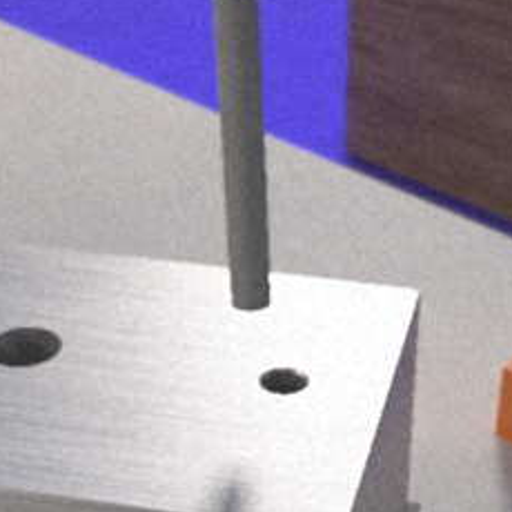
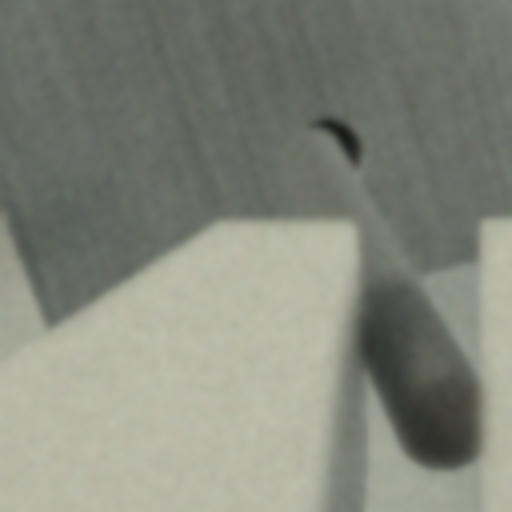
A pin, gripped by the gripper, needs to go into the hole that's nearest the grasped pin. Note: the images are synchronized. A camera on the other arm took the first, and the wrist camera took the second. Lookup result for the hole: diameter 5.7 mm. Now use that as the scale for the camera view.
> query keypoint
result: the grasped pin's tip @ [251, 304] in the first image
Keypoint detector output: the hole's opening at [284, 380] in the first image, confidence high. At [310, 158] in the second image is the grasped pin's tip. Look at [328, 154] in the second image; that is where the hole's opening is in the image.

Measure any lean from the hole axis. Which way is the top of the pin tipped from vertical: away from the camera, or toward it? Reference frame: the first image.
away

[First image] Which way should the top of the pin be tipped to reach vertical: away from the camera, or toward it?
toward

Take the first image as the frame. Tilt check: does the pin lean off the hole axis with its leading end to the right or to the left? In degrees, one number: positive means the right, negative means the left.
+1
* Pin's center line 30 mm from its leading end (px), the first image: [238, 43]
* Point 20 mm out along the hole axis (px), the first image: [282, 235]
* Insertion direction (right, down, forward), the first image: [-0.04, 0.77, 0.64]
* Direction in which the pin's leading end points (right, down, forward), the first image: [-0.01, 0.85, 0.53]
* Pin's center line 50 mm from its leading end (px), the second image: [435, 402]
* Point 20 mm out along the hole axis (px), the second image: [335, 245]
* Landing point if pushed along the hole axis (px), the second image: [308, 114]
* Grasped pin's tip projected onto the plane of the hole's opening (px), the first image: [253, 379]
